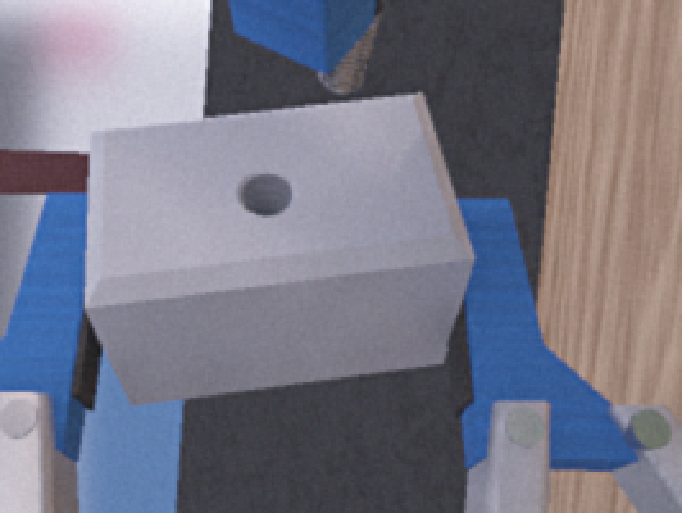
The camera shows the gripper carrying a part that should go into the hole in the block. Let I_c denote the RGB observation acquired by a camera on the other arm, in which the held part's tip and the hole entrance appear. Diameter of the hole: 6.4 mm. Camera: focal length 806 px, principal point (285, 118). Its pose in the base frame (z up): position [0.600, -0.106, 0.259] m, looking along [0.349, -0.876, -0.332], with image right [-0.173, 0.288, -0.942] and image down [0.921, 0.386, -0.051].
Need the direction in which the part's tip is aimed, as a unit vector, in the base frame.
[0.83, -0.51, -0.22]
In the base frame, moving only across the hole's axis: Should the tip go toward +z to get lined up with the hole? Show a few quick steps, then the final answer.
Move to the right ≈ -8.9 mm, along [-0.20, 0.30, -0.93]
Move away from the viewer ≈ -2.4 mm, along [-0.48, -0.86, -0.17]
z: -8.9 × -0.93 + -2.4 × -0.17 = 8.7 mm
So: yes
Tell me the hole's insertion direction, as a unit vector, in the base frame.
[0.85, -0.42, -0.31]
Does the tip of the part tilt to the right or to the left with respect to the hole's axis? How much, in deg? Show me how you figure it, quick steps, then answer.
Tip at (341, 76)
10 mm back along its center line: (355, 13)
If it were straight, that would be at (343, 7)
The difference has a component of 11.6 px to the right
At about 10.15 px/mm, that's 11.6 / 10.15 = 1.1 mm
Its back end leans asin(1.1 / 10) = 6° that way, so its tip points to the left
So: 6° left
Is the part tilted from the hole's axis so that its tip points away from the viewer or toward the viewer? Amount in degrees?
4° away
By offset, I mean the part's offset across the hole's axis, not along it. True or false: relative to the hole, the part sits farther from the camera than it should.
True
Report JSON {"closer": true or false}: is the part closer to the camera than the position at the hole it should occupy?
{"closer": false}
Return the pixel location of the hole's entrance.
(266, 192)
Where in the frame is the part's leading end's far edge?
(340, 59)
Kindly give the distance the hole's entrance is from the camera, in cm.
10.0 cm
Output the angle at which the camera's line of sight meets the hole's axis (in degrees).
35
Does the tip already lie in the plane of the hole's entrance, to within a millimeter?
no
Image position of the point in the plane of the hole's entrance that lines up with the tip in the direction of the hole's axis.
(337, 175)
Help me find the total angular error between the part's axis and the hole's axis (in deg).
8
